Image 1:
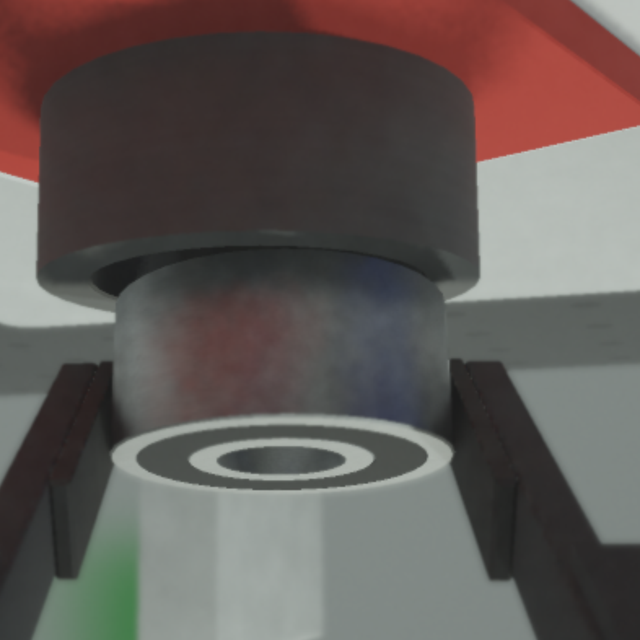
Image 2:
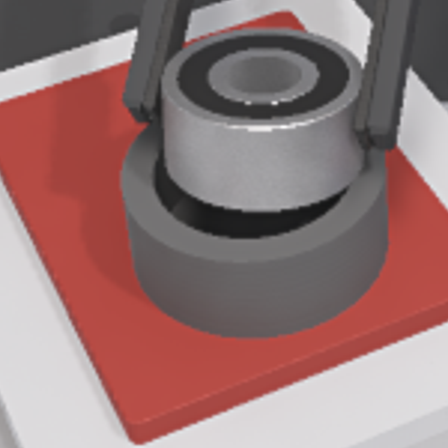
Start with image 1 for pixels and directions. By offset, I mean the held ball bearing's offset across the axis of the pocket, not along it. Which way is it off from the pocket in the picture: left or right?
Right
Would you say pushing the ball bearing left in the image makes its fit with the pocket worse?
No
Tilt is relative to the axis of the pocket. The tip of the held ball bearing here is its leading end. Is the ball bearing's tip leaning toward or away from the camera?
It's leaning away from the camera.
